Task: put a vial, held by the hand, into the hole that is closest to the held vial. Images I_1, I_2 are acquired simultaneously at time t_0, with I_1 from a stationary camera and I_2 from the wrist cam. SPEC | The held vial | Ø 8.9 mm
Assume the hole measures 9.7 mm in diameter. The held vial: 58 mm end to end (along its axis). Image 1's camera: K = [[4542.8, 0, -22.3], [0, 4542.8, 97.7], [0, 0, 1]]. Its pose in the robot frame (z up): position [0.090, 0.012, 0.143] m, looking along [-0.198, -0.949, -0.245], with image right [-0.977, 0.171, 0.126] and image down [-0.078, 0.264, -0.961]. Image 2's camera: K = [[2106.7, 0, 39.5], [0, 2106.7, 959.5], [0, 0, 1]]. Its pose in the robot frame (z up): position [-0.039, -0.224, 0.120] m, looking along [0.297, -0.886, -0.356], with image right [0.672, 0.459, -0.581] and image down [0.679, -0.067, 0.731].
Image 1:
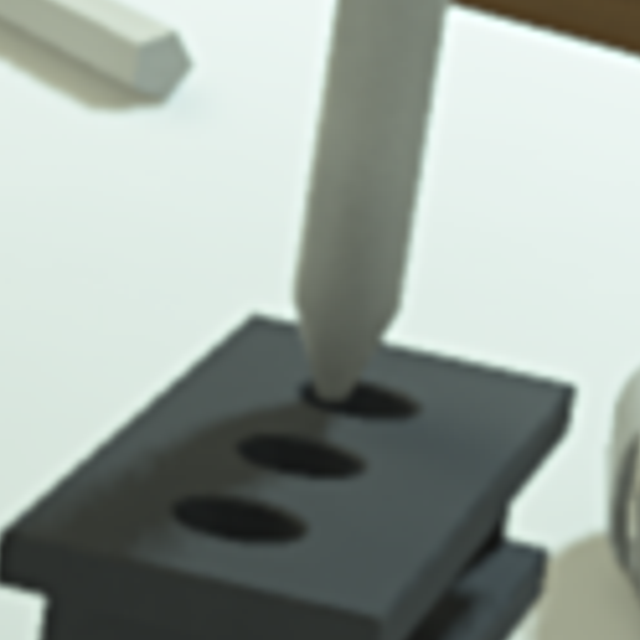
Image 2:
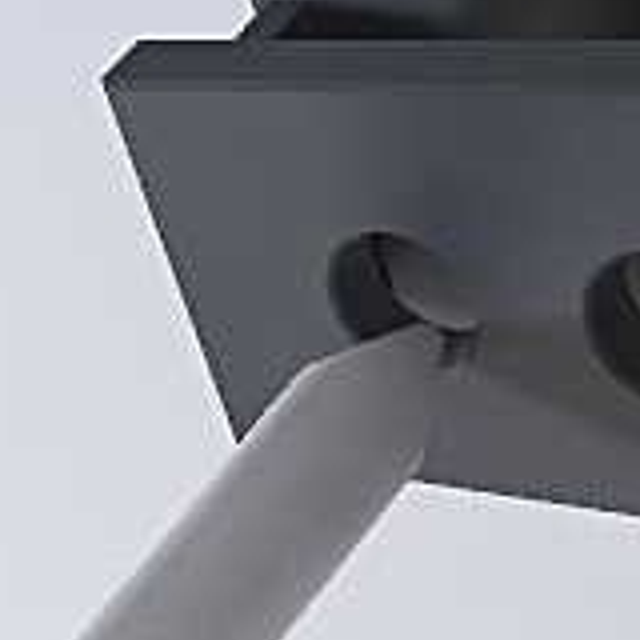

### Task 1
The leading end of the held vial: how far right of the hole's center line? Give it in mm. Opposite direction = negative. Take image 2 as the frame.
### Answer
2

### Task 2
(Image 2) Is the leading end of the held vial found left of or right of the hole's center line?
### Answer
right

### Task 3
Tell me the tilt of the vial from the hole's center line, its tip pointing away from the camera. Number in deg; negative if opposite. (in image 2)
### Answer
0

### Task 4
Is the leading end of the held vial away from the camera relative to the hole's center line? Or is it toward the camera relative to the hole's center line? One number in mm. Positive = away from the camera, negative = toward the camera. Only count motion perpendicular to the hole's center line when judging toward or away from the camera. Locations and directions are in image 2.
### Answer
0
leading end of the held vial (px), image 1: (331, 396)
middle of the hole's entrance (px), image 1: (358, 399)
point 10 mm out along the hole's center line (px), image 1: (377, 280)
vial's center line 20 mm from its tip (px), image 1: (368, 157)
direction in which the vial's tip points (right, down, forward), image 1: [-0.13, 0.96, 0.25]
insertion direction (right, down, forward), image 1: [-0.13, 0.96, 0.25]
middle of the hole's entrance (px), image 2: (401, 307)
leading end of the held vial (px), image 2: (427, 337)
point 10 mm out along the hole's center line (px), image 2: (311, 414)
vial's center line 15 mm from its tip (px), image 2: (292, 502)
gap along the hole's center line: 0 mm
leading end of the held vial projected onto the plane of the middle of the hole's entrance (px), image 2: (429, 336)
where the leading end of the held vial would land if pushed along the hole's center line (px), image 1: (331, 398)
